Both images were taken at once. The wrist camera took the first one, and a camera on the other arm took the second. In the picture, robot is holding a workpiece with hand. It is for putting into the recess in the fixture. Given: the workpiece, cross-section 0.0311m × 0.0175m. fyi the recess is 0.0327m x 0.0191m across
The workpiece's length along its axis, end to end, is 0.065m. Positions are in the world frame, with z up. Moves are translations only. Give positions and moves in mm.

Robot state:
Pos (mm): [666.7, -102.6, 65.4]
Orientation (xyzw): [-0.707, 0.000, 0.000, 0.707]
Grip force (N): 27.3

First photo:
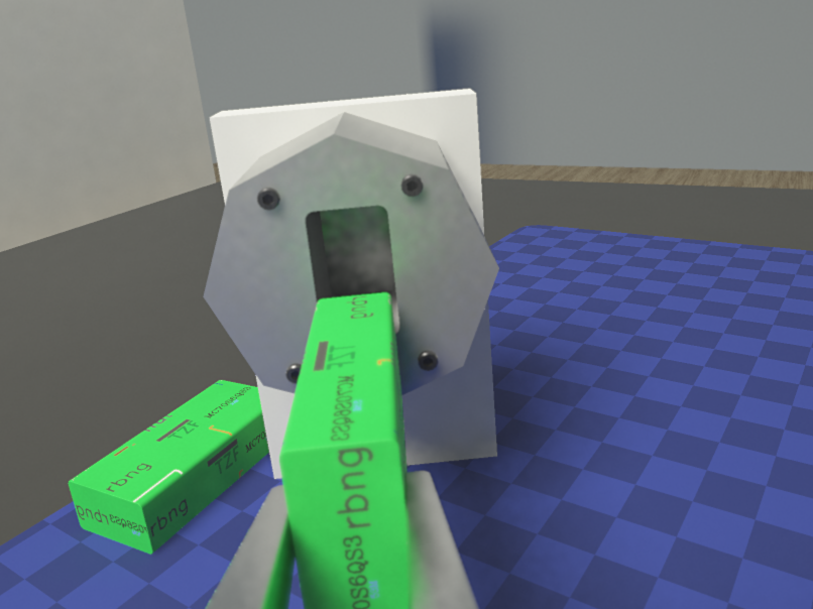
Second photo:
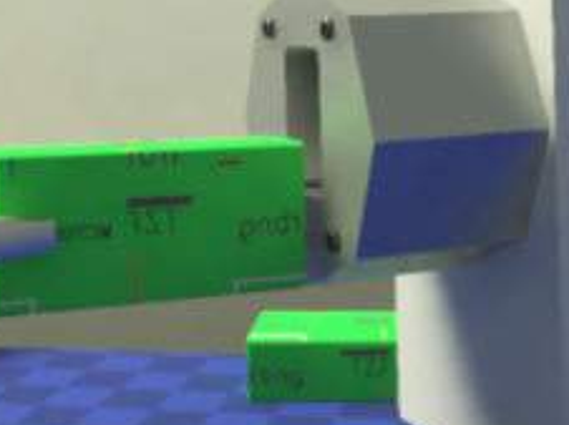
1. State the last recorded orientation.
[-0.707, 0.000, 0.000, 0.707]
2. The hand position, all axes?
[666.7, -102.6, 65.4]
